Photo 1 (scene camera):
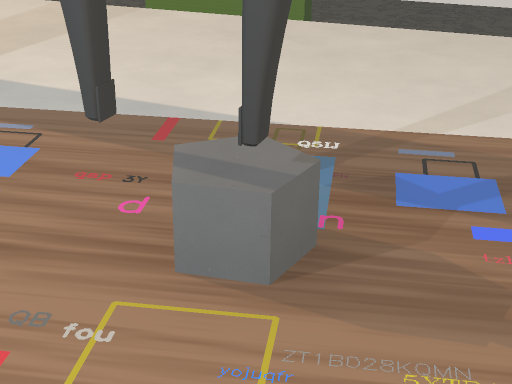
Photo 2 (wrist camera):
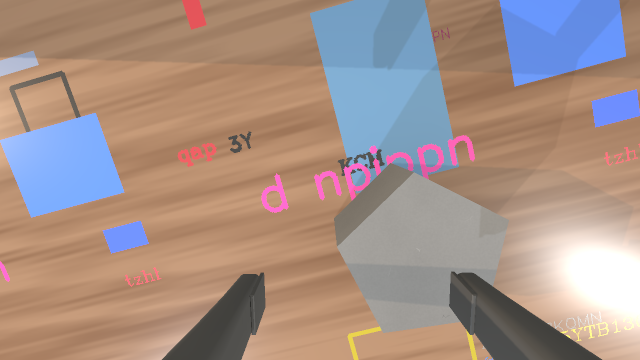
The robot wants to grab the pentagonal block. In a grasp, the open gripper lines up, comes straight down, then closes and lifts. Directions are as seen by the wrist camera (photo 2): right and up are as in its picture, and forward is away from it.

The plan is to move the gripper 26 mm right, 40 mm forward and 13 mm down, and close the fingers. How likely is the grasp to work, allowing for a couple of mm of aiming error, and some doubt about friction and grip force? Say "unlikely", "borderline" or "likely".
likely

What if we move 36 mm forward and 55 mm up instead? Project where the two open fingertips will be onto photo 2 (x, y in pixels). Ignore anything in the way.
[279, 139] and [415, 138]

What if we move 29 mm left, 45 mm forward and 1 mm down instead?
[222, 257] and [350, 256]
